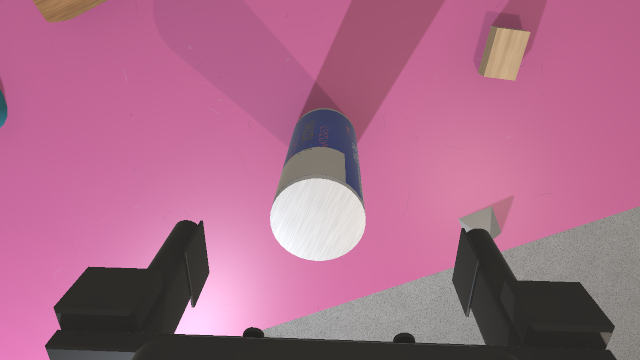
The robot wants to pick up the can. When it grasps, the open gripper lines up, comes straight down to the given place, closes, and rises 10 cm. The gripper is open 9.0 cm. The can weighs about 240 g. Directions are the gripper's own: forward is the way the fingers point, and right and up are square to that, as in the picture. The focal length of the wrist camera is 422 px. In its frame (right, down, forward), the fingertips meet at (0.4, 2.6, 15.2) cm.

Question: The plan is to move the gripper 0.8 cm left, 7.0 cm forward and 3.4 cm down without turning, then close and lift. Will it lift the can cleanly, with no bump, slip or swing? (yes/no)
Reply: no
